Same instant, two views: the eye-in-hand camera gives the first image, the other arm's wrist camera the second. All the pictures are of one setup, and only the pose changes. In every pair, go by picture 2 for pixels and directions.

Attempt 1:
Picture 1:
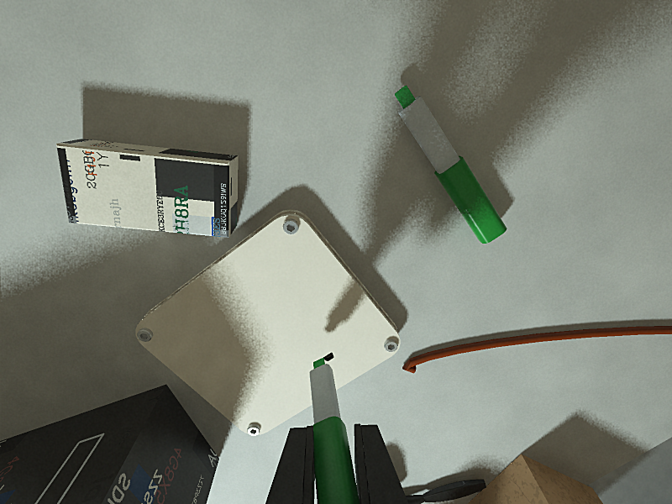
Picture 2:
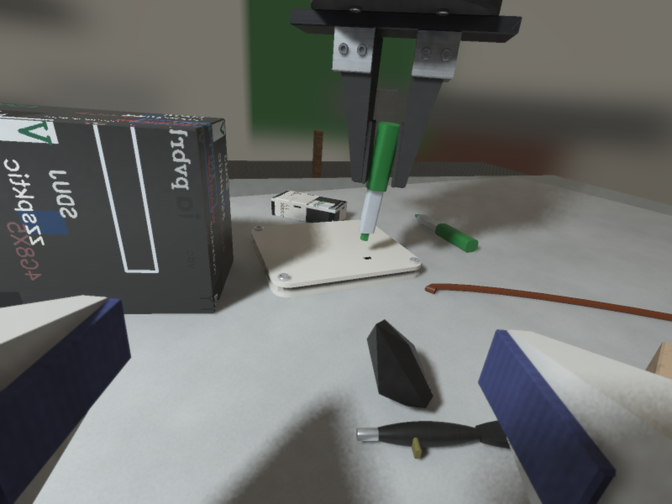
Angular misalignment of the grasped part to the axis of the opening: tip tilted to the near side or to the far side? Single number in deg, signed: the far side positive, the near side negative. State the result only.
+4

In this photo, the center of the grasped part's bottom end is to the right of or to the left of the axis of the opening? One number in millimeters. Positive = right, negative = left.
-3.2
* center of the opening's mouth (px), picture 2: (367, 258)
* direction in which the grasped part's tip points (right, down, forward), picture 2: [-0.15, 0.85, 0.50]

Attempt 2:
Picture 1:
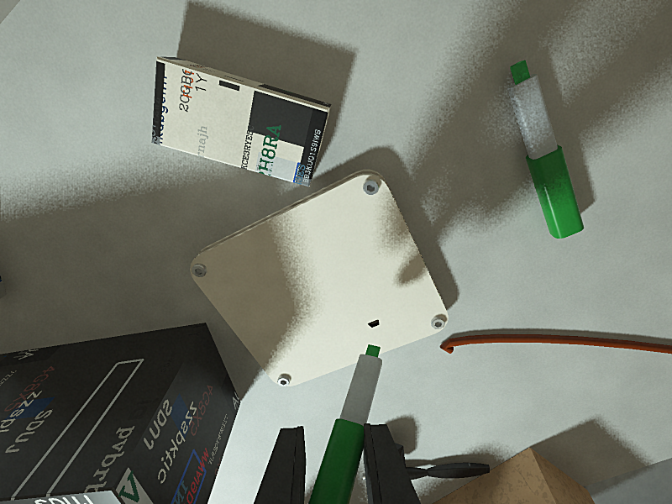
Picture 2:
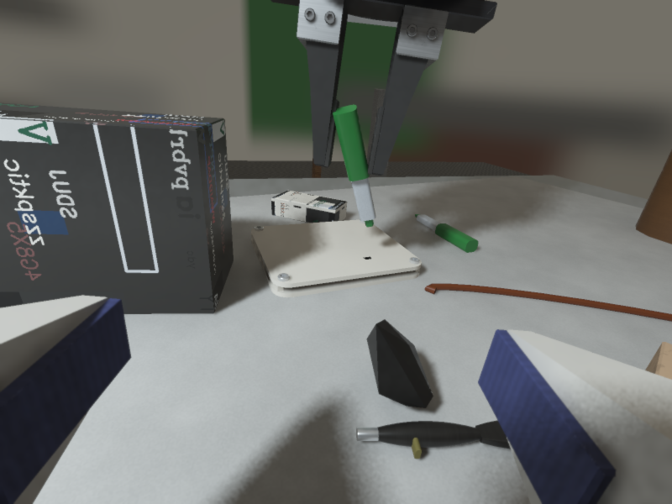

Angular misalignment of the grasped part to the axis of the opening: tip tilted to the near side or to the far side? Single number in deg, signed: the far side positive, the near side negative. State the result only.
+18

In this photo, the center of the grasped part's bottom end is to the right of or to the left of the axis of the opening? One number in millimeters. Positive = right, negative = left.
-1.1
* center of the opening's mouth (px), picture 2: (367, 258)
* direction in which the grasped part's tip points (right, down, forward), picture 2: [0.23, 0.74, 0.63]

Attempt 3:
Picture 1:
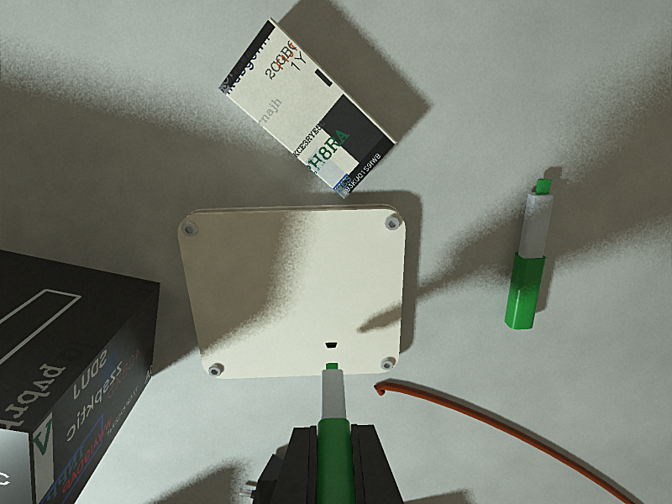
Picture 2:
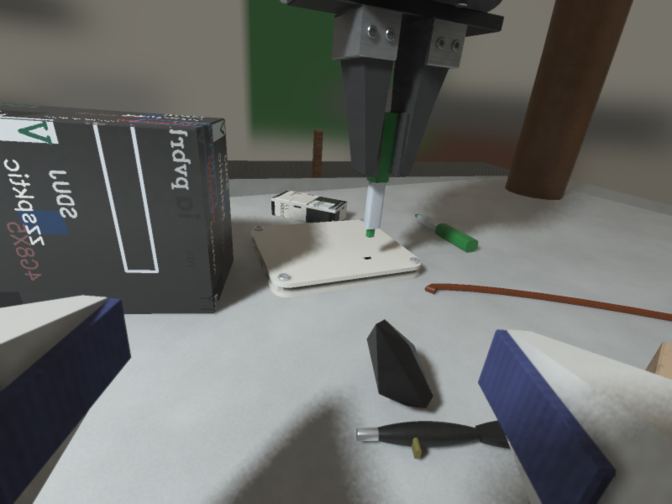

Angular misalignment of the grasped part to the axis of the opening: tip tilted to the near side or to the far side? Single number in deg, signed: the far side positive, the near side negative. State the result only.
0

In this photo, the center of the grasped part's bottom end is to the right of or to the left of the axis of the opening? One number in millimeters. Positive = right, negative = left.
0.0
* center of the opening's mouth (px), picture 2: (367, 258)
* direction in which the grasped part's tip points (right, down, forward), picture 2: [-0.07, 0.90, 0.42]

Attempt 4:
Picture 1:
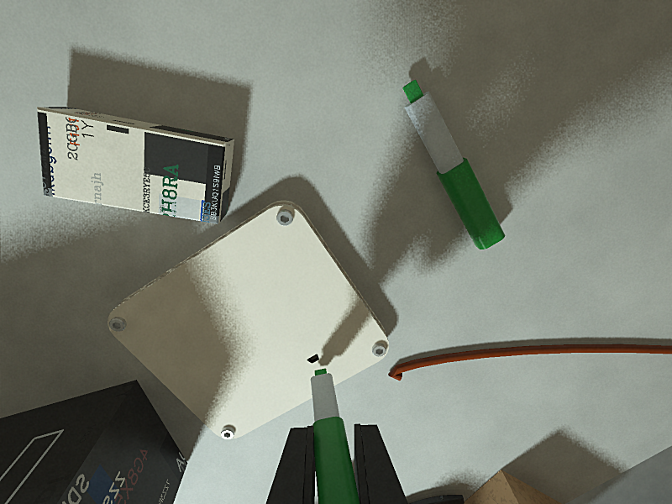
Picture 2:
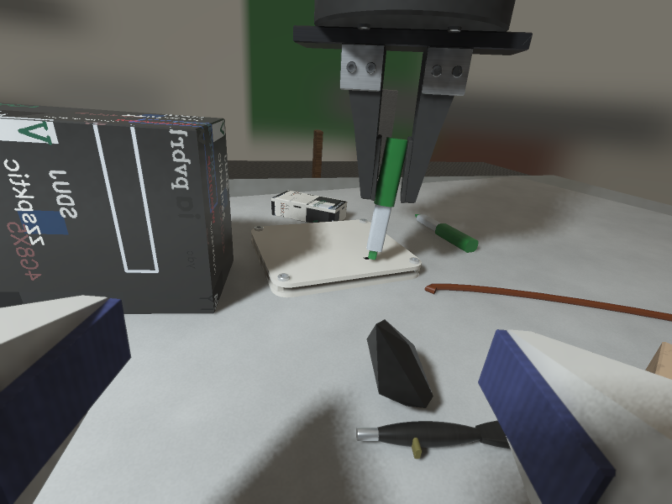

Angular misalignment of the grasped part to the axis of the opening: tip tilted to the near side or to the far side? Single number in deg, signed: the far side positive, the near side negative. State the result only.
-3

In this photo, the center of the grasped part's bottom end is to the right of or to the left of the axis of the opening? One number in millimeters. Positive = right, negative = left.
+2.6
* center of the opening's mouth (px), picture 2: (367, 258)
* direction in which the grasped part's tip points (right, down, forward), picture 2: [-0.15, 0.91, 0.38]

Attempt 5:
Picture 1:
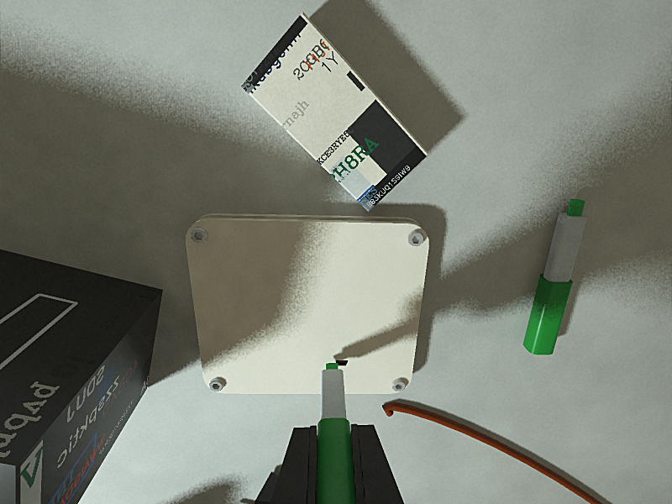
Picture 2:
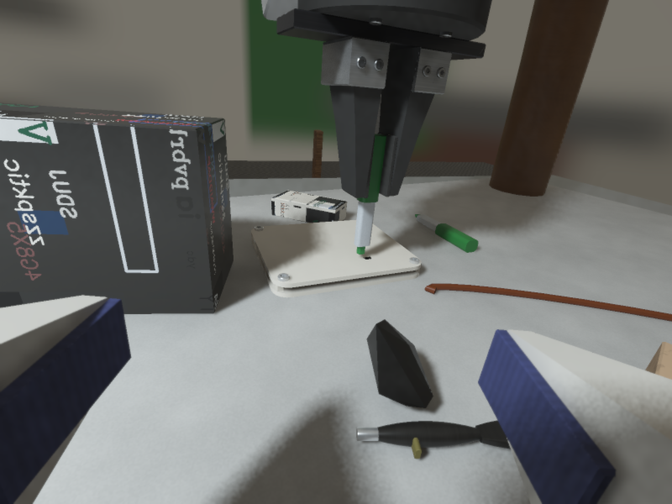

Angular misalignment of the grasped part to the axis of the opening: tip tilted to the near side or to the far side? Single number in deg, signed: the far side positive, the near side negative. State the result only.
0

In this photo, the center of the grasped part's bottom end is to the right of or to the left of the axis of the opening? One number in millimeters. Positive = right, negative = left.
-4.2
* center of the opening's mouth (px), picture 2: (367, 258)
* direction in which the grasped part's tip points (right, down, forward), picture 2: [-0.07, 0.90, 0.42]

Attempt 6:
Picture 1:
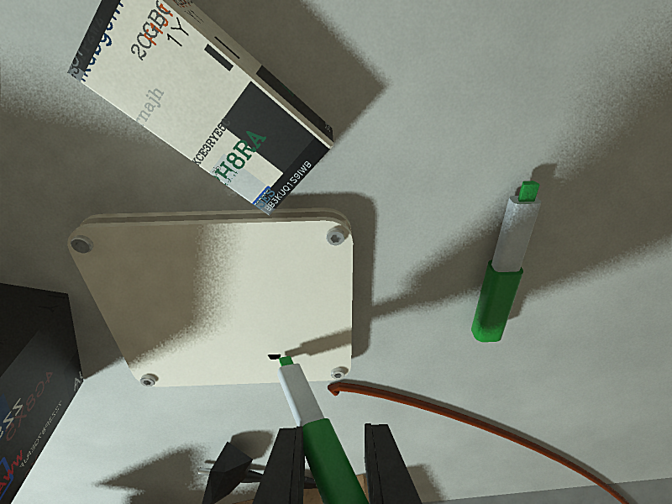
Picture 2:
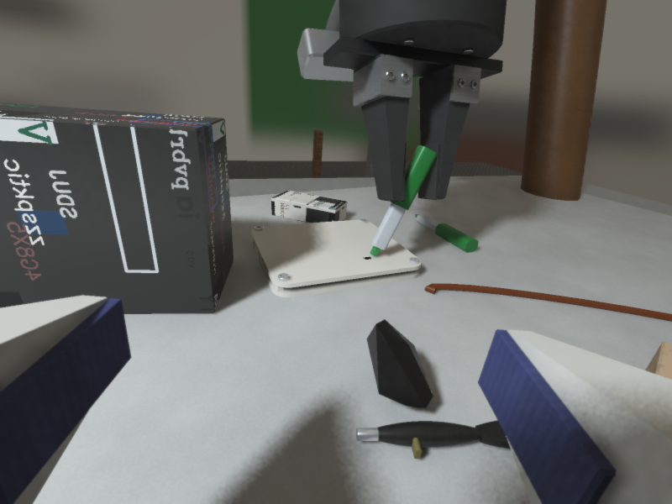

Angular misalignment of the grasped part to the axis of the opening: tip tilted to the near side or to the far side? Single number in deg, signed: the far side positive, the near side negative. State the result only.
-12

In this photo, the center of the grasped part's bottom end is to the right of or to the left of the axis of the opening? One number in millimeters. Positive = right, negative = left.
+3.2
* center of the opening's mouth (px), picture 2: (367, 258)
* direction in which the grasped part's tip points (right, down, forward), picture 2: [-0.42, 0.87, 0.24]
